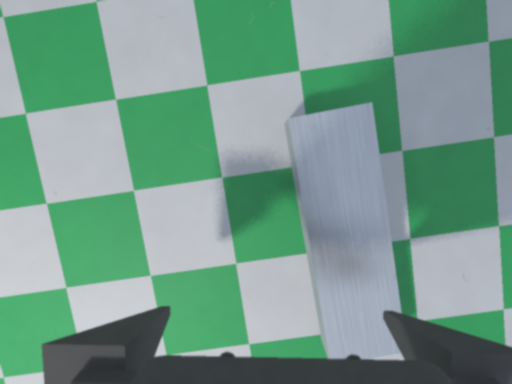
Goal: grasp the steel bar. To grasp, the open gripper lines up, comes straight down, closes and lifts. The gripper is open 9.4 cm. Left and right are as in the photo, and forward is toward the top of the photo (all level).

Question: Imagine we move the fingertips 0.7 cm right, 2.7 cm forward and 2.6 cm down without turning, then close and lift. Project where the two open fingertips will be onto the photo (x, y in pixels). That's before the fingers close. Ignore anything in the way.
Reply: (197, 235) and (378, 238)

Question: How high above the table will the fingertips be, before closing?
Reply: 1.4 cm

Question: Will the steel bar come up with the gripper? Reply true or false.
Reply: false
